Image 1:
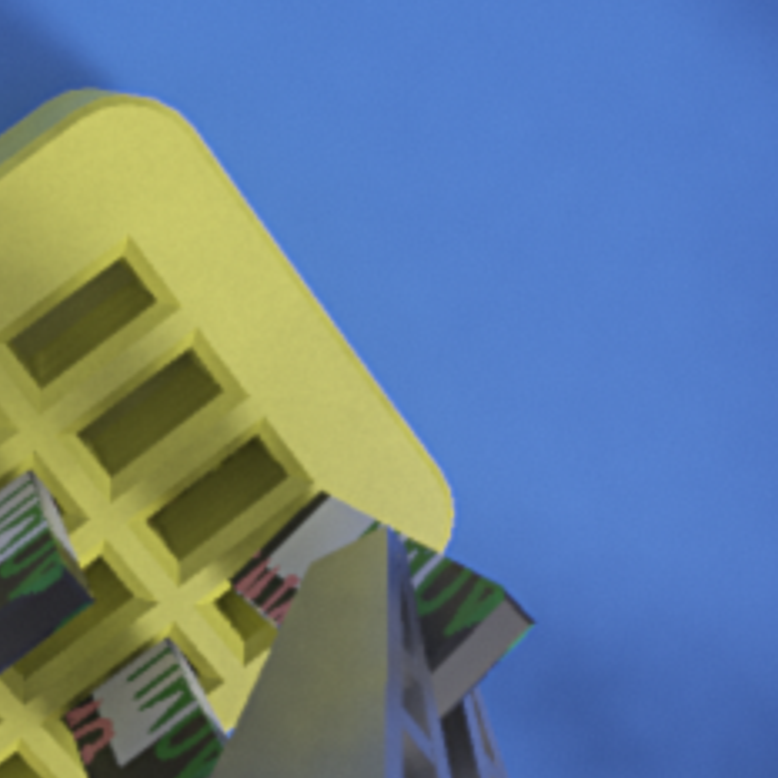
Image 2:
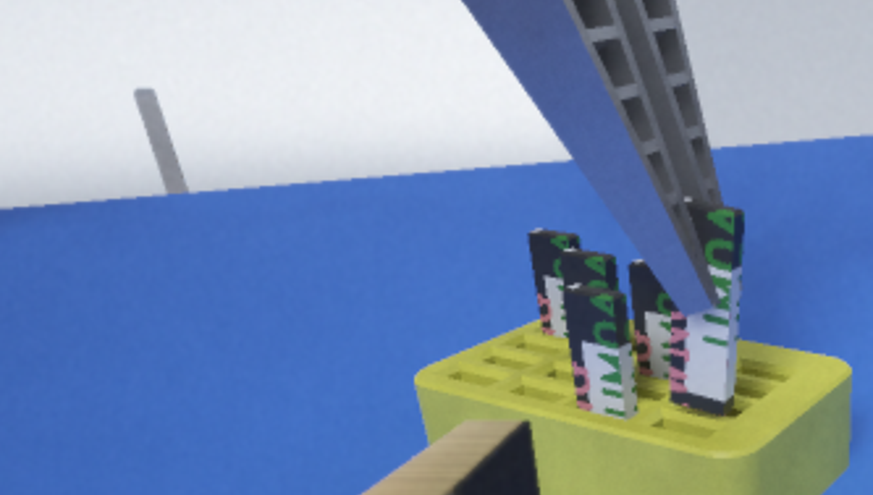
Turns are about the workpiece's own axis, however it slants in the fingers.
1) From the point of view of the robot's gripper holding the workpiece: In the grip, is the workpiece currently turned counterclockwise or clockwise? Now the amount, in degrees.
counterclockwise, 5°
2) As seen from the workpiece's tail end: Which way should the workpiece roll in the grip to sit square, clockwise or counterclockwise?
clockwise
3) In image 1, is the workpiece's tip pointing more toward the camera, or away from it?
away
